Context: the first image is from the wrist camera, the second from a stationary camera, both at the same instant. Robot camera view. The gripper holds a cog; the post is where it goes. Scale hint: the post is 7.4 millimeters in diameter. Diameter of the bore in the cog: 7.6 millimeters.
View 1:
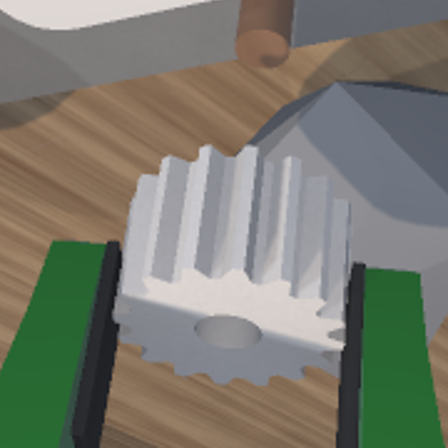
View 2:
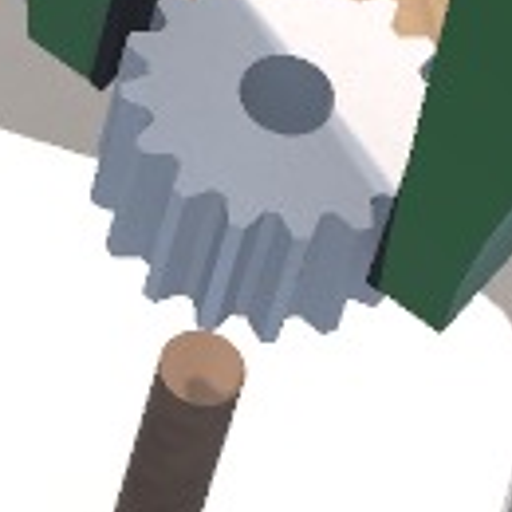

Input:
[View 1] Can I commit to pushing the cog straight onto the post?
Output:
Yes. It's lined up and straight, so guide it straight on.

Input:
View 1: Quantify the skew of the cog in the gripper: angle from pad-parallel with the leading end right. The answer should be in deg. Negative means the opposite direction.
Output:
0
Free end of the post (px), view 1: (262, 49)
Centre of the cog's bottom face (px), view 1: (241, 215)
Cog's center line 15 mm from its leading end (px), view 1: (229, 323)
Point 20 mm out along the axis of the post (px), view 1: (248, 168)
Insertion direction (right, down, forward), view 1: [0.09, -0.84, 0.53]
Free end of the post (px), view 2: (202, 367)
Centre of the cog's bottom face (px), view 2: (253, 200)
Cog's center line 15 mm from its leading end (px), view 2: (284, 102)
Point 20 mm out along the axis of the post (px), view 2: (240, 245)
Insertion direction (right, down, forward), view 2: [-0.04, 0.59, 0.81]
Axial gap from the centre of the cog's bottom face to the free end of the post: 27.0 mm
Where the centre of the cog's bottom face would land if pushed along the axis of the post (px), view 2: (201, 367)
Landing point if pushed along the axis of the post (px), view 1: (261, 49)
